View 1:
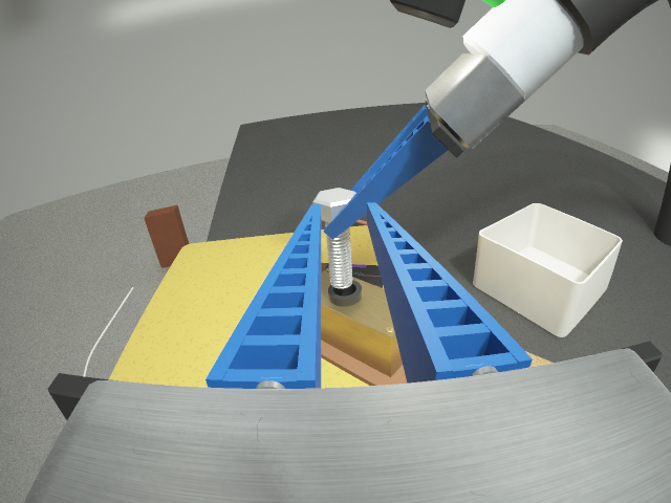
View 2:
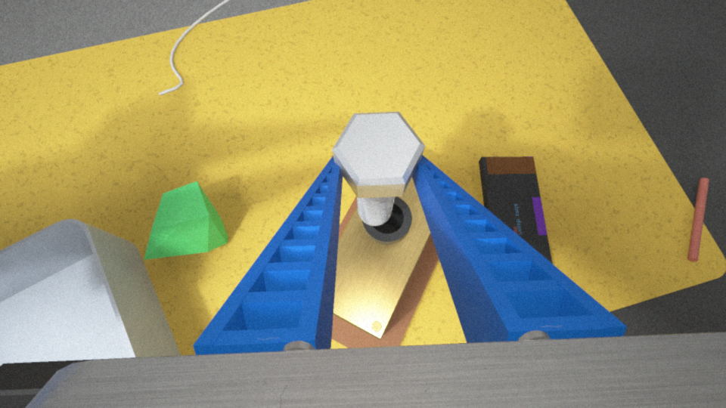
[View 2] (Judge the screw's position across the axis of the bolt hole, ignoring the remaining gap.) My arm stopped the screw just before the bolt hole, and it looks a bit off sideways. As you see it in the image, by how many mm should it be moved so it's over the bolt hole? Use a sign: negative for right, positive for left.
-7.8 mm
